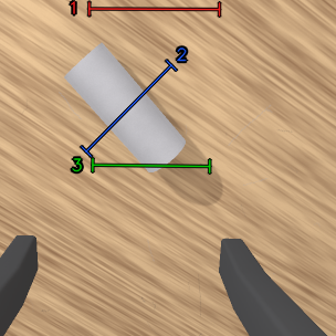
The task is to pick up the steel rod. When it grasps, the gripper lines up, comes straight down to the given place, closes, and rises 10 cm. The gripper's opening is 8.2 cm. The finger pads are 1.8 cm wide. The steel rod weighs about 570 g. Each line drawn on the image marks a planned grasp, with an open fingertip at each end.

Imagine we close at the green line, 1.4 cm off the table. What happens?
It slips out as the fingers close.
